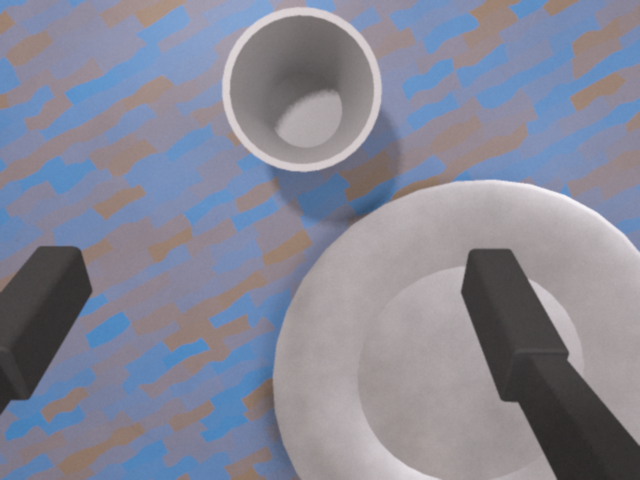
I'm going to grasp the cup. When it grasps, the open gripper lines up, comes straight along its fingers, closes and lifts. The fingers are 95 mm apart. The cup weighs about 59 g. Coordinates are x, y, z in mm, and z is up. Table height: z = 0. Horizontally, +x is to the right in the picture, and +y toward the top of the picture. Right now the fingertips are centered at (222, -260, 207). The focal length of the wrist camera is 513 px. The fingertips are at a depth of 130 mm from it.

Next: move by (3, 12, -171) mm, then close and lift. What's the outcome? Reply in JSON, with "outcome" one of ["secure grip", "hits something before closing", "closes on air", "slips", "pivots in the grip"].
{"outcome": "closes on air"}

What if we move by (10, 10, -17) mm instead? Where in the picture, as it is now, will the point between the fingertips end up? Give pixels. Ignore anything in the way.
(314, 225)

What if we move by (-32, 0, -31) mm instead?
(181, 251)
